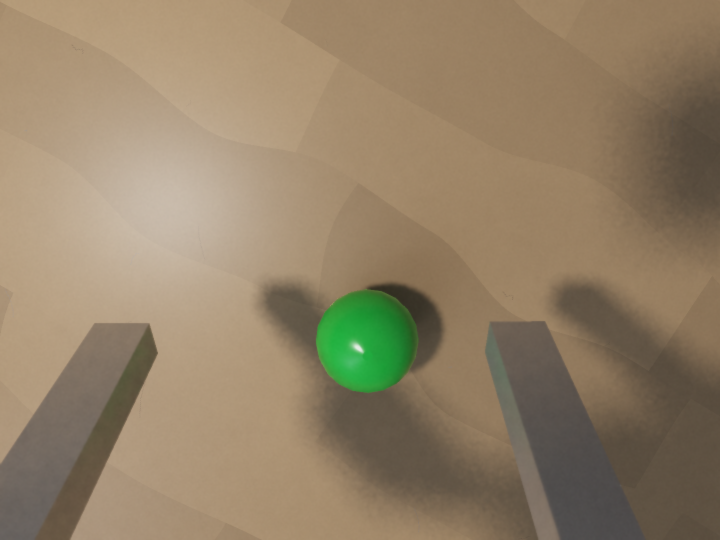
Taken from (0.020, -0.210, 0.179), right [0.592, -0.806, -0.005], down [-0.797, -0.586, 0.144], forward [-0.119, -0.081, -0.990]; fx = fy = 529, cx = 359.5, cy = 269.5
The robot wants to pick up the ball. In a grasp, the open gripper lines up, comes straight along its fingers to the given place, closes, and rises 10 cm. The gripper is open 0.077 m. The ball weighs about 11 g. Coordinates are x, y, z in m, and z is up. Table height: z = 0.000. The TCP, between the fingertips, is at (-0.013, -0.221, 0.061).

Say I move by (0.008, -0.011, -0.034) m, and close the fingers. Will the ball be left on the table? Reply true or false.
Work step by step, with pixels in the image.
Open fingertips: (245, 308) and (505, 306)
Their height above the table: 0.026 m
Way in: clear.
The fingers overlap it by 0.008 m from their tips.
They meet a corner or a slope.
That's too steep for friction to hold.
Answer: true
